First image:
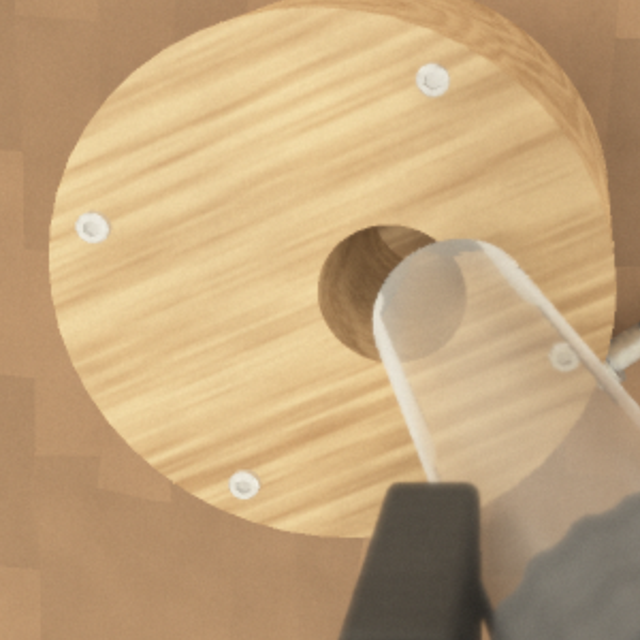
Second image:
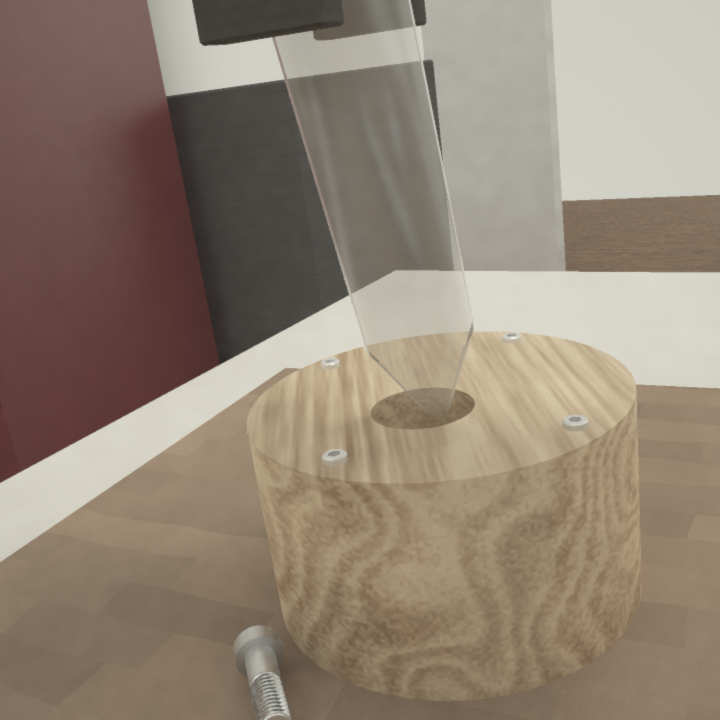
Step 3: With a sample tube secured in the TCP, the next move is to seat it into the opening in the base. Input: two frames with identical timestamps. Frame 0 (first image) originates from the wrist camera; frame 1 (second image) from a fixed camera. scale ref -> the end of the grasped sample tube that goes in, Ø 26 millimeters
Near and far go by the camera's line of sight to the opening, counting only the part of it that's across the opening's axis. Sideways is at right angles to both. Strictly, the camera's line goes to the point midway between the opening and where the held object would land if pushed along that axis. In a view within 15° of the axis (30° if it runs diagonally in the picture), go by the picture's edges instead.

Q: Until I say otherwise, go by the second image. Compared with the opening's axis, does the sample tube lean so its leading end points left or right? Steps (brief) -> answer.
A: Leading end at (437,406)
50 mm back along its center line: (394,233)
If it were straight, that would be at (414,206)
The difference has a component of 23.5 px left
At about 4.52 px/mm, that's 23.5 / 4.52 = 5.2 mm
Its tail end leans asin(5.2 / 50) = 6° that way, so its leading end points right
Answer: Right

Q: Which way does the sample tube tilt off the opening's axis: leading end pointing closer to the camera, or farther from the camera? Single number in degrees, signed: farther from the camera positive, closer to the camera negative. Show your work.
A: If it were straight, the sample tube would be seen about 67° from end-on
It's seen about 50° from end-on
Its tail end leans 67 - 50 = 17° closer to the camera, so its leading end points farther from the camera
Answer: 17

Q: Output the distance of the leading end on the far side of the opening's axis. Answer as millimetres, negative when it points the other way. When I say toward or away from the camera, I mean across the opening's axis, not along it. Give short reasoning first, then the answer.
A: The second image: leading end at (437,406), opening at (422,407)
The first image: leading end at (426,269), opening at (392,295)
Let g be the gap along the axis, d the offset away from the second image's camera, and s the offset to the right in the second image
s ≈ 3.8 mm
In the second image it looks -0.2 mm out along the axis: 0.92 g + 0.38 d = -0.2
In the first image it looks 3.6 mm across the axis (right is positive): -0.71 d - 0.7 s = 3.6
Solving: g = 3.4 mm, d = -8.8 mm
Answer: -8.8
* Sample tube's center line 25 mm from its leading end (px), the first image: (457,320)
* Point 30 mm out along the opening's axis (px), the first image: (359,365)
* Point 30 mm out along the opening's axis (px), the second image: (409,296)
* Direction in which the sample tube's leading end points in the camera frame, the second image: [0.24, 0.77, 0.59]
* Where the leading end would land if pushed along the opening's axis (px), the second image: (438,419)
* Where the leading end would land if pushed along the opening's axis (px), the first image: (429,262)
